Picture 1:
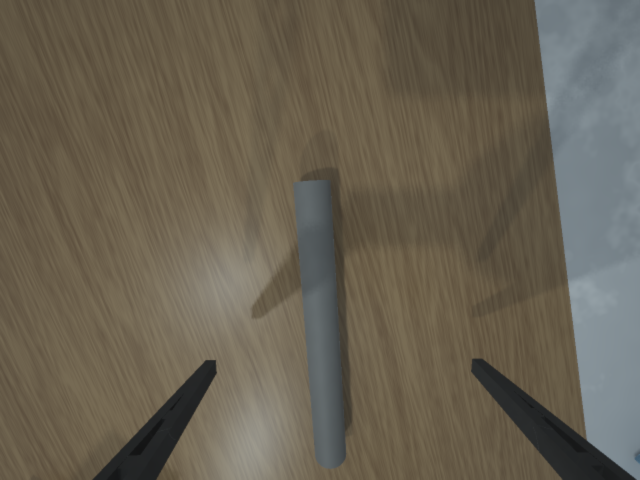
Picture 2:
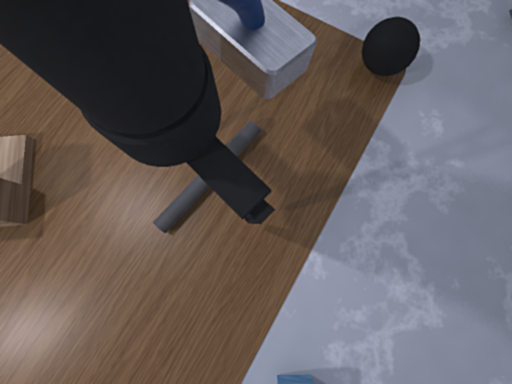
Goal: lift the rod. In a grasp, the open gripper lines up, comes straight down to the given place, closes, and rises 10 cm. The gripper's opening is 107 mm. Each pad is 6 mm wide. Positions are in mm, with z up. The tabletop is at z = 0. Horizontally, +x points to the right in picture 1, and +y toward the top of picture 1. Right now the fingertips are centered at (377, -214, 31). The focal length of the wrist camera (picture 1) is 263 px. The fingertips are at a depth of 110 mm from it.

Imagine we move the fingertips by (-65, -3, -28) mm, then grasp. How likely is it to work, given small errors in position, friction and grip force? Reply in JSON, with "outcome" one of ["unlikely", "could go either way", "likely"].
{"outcome": "unlikely"}

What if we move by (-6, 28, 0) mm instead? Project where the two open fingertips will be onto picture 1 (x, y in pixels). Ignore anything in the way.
(196, 302) and (462, 301)

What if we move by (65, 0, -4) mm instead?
(369, 361) and (616, 359)

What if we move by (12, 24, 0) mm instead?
(243, 313) and (507, 311)

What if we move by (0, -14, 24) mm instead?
(191, 448) and (508, 446)

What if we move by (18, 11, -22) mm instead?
(267, 318) and (483, 317)

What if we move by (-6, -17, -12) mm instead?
(216, 383) and (442, 382)
